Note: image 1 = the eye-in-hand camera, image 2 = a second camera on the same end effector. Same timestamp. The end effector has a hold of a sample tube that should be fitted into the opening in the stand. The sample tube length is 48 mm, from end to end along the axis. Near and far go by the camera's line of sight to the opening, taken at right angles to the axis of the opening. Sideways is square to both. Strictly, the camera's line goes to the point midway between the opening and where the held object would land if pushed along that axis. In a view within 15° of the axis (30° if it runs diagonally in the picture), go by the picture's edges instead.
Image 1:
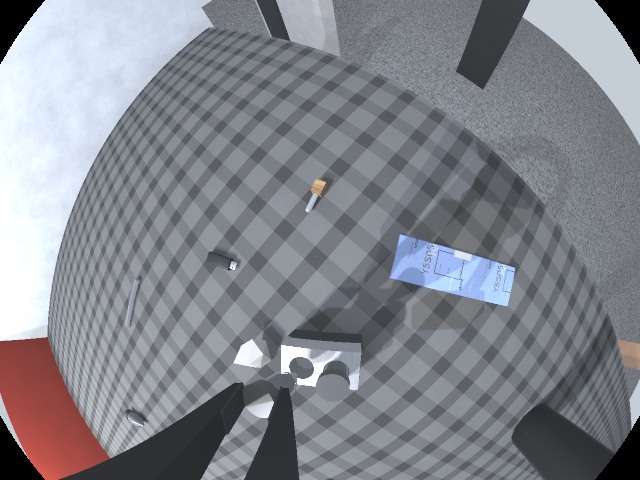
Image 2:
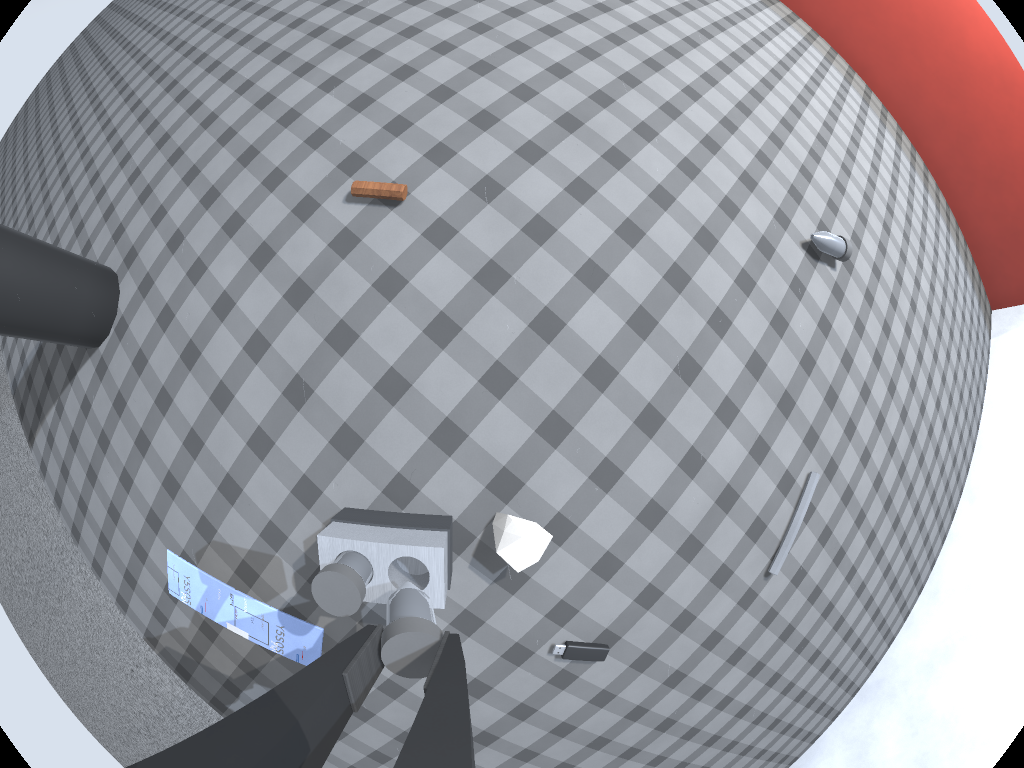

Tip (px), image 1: [294, 375]
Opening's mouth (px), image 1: [301, 368]
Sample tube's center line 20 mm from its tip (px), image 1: [281, 385]
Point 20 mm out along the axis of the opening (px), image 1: [294, 379]
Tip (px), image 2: [407, 586]
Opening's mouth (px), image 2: [408, 575]
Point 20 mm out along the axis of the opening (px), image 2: [401, 595]
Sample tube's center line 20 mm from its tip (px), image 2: [410, 611]
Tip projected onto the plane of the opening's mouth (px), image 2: [412, 573]
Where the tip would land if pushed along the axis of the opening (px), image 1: [299, 368]
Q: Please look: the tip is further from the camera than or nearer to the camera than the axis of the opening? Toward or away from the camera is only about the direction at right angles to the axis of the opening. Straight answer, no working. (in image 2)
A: Nearer
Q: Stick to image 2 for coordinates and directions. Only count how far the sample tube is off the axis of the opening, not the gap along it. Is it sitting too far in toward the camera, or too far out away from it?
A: Too far in toward the camera
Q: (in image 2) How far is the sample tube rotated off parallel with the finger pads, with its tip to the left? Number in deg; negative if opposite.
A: 18
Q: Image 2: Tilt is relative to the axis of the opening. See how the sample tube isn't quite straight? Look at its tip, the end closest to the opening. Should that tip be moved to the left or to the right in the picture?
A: Right
